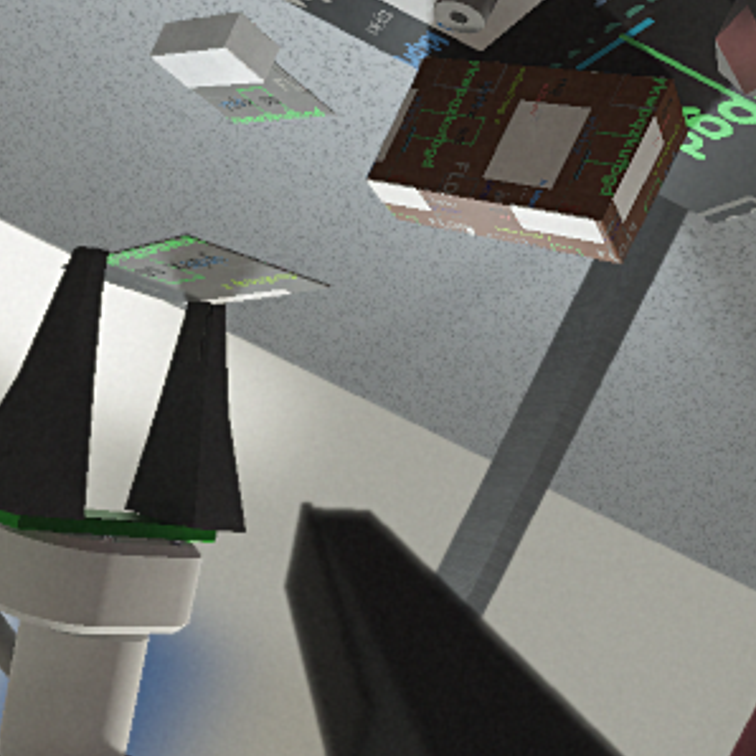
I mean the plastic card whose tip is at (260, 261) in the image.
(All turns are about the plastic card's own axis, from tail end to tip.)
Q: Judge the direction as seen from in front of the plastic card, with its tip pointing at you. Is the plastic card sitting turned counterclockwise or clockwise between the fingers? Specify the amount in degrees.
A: 6 degrees clockwise
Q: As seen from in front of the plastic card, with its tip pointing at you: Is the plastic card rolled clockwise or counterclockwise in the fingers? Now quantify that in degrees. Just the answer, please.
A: 6 degrees clockwise
